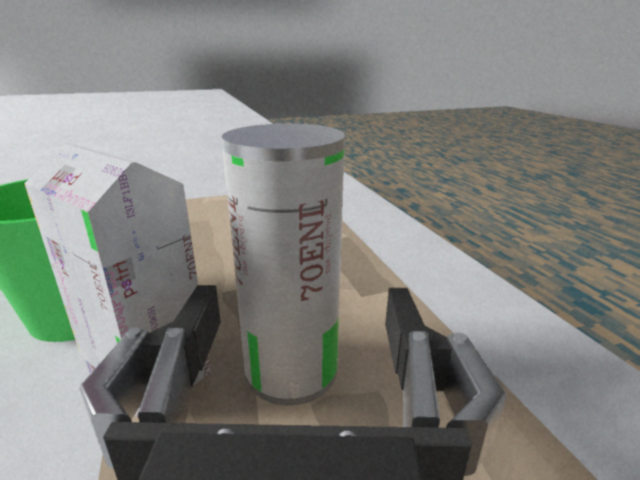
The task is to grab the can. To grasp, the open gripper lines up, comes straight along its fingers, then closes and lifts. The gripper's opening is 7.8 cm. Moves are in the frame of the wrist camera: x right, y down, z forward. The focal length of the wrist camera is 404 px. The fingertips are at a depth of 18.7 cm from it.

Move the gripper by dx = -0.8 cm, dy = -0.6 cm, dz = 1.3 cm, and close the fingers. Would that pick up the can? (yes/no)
yes

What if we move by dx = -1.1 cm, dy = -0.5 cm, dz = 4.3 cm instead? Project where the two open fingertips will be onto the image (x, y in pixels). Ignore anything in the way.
[218, 284] and [355, 286]

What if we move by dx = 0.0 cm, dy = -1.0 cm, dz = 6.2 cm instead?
[243, 271] and [370, 272]
